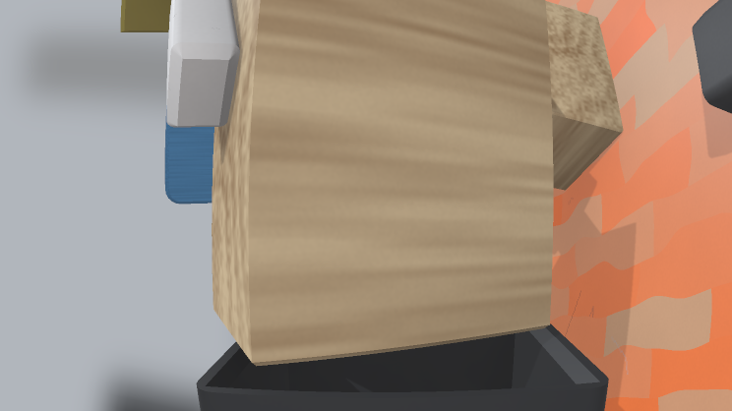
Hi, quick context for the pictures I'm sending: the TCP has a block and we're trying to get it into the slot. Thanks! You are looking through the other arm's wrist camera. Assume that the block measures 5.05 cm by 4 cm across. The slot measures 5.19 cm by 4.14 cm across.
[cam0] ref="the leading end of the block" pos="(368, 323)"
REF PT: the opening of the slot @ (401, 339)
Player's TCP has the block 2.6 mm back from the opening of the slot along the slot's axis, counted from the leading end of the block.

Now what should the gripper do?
Swing the block's back end 5° toward the viewer, pivoting on its leading end. Turn it 28° clockwise, as seen from its back end. Shift the block 0.006 m to the right and 0.002 m toward the viewer. Then guide it straight in.
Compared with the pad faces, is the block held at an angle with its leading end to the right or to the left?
Left
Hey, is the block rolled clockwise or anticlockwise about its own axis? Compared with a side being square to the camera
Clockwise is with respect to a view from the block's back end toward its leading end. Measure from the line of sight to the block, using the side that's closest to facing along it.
Anticlockwise
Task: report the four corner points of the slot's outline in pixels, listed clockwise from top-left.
(284, 309), (516, 307), (582, 377), (222, 381)
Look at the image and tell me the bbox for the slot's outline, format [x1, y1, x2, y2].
[222, 307, 582, 381]
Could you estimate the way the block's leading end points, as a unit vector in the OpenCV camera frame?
[-0.01, 1.00, 0.04]
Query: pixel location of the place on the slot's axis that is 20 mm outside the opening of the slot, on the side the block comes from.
(401, 227)
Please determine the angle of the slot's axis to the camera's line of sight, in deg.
72
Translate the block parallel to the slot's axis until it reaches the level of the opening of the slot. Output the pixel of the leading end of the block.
(368, 336)
